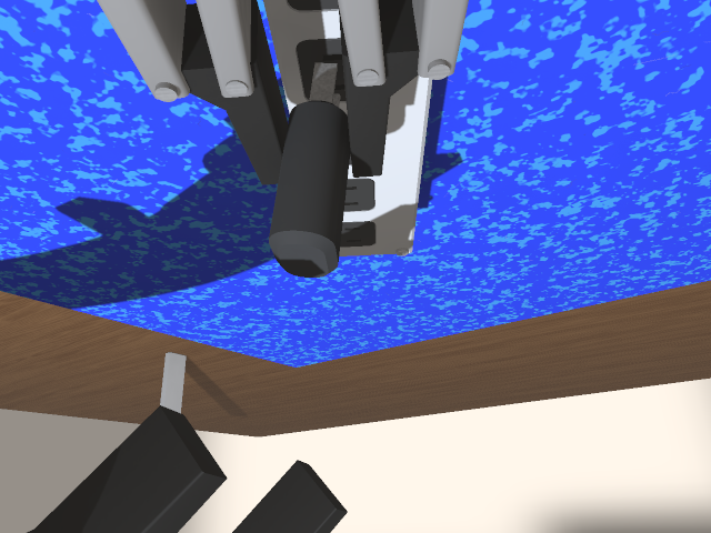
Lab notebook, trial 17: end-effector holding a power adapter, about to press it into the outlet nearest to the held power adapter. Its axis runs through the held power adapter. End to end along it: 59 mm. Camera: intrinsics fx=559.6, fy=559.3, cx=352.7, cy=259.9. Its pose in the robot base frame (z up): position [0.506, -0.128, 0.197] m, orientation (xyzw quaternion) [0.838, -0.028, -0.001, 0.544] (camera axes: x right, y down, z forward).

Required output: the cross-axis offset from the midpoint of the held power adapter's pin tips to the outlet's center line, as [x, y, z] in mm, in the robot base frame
[2.2, -2.2, 0.0]
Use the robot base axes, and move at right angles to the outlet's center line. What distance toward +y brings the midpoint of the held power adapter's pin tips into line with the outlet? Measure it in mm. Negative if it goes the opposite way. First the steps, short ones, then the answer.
Move to the right ≈ 2.4 mm, along [1.00, -0.07, 0.00]
Move away from the viewer ≈ 2.1 mm, along [-0.07, -1.00, 0.00]
y: 2.4 × -0.07 + 2.1 × -1.0 = -2.3 mm
Final answer: -2.3
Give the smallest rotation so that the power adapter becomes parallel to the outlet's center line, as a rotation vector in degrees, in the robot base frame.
[0, 7, 0]
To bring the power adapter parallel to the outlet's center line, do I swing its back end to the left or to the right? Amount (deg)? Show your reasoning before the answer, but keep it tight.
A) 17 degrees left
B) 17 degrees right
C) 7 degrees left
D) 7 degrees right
Leading end at (328, 79)
50 mm back along its center line: (307, 229)
If it were straight, that would be at (330, 230)
The difference has a component of 22.6 px to the left
At about 3.87 px/mm, that's 22.6 / 3.87 = 5.8 mm
Its back end leans asin(5.8 / 50) = 7° that way, so its leading end points to the right
Final answer: D
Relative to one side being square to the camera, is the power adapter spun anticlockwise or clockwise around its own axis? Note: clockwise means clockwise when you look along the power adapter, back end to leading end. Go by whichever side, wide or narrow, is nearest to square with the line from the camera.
Anticlockwise
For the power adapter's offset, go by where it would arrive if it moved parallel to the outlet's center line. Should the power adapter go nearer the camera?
No
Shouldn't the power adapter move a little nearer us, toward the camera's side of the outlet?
No
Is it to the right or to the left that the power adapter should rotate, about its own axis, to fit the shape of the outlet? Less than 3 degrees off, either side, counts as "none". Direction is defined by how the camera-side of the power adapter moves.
none
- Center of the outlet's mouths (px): (336, 72)
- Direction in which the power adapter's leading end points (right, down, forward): [0.09, -0.91, 0.41]
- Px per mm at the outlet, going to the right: 3.3
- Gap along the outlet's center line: 4.5 mm
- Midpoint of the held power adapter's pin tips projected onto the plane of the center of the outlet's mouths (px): (328, 68)
